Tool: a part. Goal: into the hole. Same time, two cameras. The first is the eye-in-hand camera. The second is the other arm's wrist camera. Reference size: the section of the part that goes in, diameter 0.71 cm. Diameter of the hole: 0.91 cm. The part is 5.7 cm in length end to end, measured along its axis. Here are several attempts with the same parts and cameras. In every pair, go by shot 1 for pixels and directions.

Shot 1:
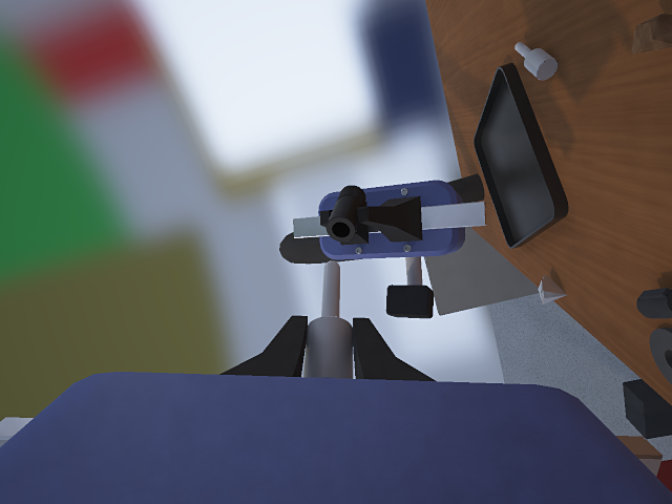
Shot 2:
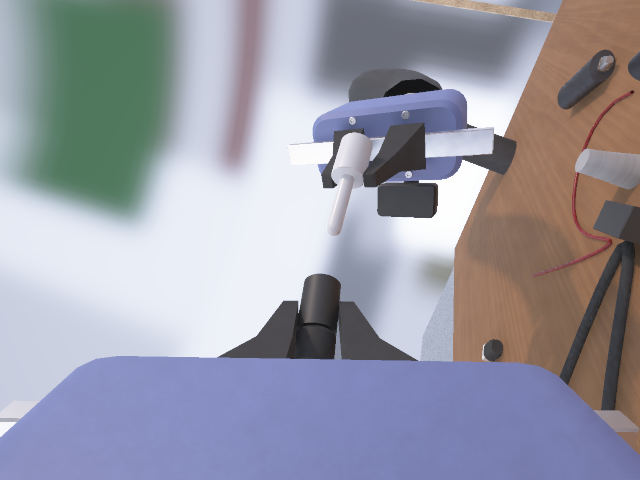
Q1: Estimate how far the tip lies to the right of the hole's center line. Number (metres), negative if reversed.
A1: +0.0014

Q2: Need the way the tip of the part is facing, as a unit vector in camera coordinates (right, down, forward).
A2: [0.02, -0.72, 0.70]

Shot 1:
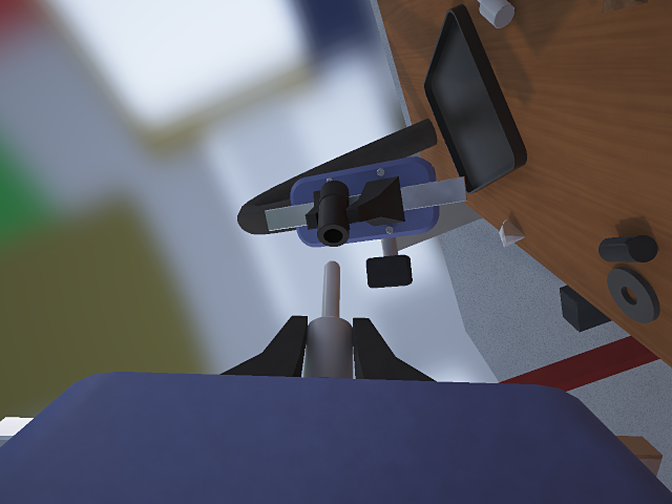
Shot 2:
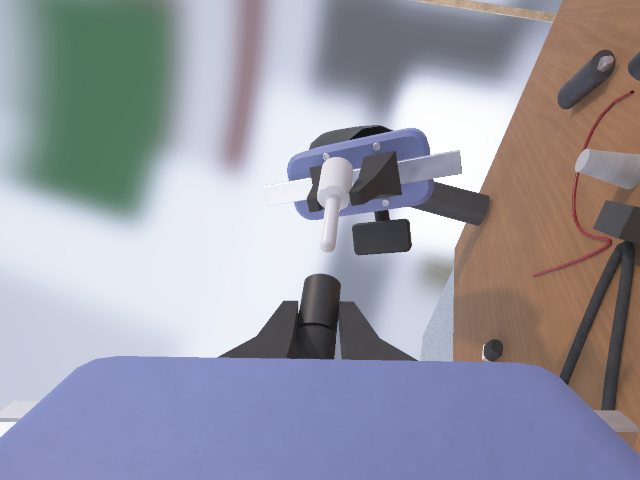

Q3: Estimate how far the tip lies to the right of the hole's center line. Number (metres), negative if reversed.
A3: 0.0000

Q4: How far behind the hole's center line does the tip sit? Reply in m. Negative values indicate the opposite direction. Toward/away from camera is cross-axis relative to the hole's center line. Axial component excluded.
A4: 0.0000

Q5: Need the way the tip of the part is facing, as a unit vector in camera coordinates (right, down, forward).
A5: [0.02, -0.72, 0.70]

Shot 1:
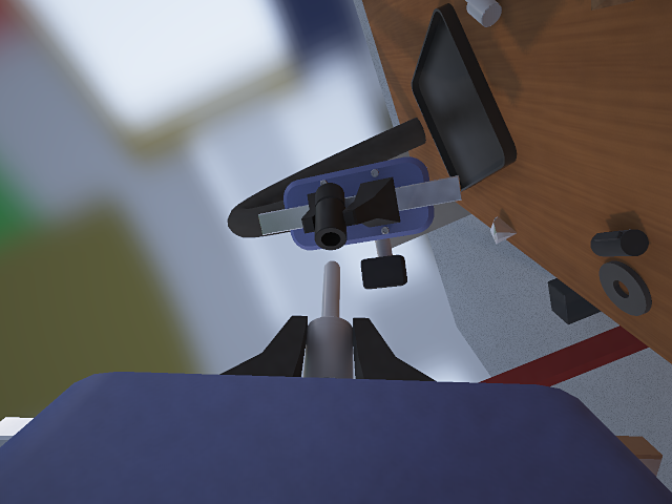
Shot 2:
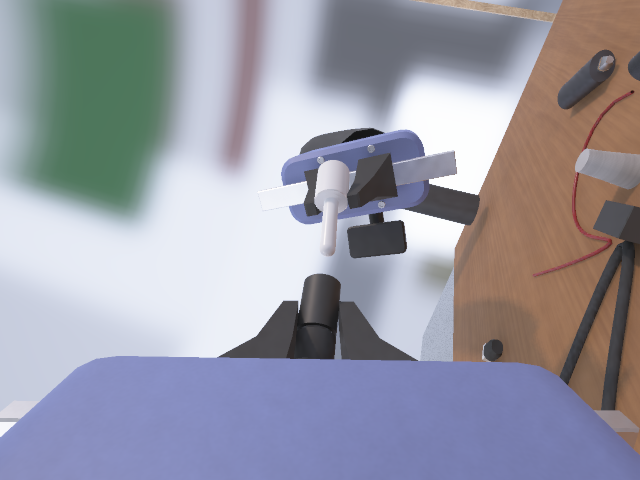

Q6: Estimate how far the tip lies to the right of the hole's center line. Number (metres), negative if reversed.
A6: +0.0005

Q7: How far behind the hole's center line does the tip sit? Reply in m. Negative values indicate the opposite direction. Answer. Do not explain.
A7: +0.0004

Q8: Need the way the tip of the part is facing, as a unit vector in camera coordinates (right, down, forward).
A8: [0.02, -0.72, 0.70]

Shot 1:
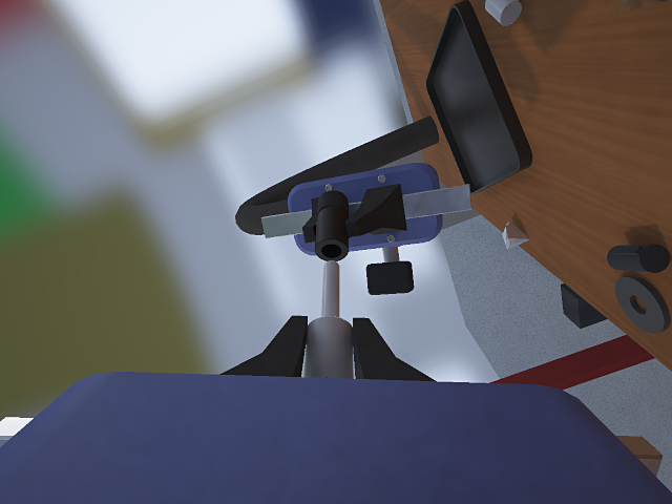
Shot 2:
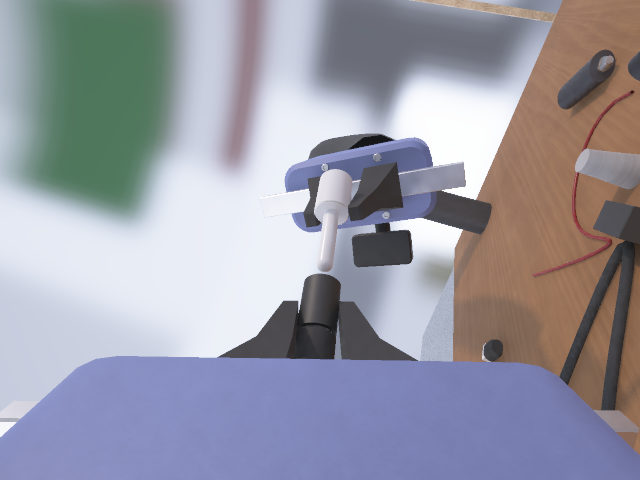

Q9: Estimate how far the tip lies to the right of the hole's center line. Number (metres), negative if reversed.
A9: +0.0003

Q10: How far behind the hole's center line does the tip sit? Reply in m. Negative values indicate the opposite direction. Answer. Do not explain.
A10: +0.0013

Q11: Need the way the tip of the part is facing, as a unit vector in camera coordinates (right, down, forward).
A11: [0.01, -0.72, 0.69]

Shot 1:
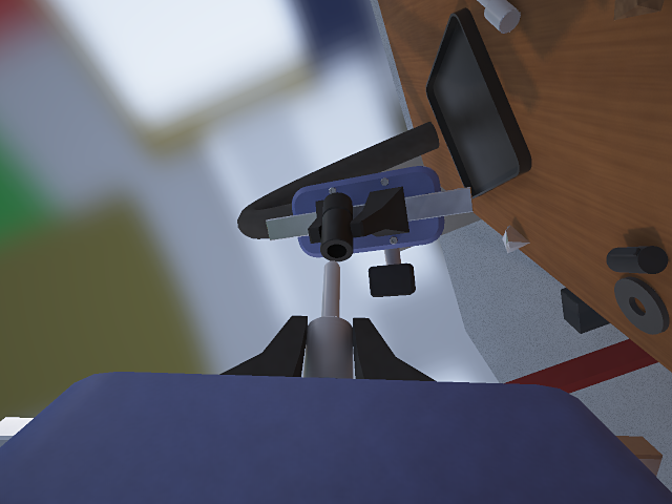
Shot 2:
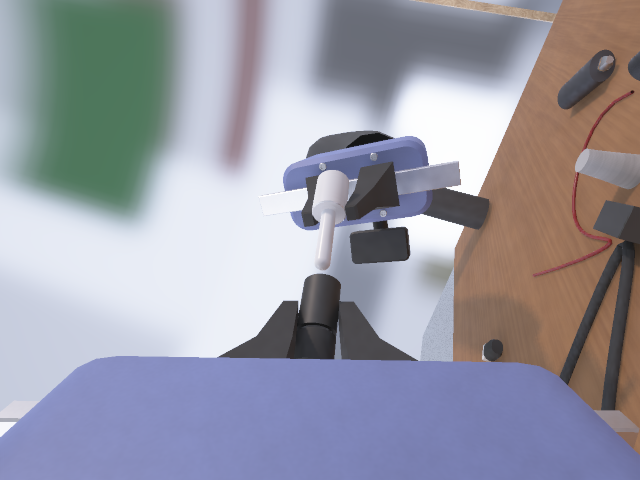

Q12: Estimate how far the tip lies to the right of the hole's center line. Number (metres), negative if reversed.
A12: -0.0019

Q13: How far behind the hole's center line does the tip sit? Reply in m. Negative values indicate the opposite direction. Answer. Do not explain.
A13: -0.0010

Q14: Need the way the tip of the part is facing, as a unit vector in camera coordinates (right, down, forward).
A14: [0.02, -0.72, 0.70]
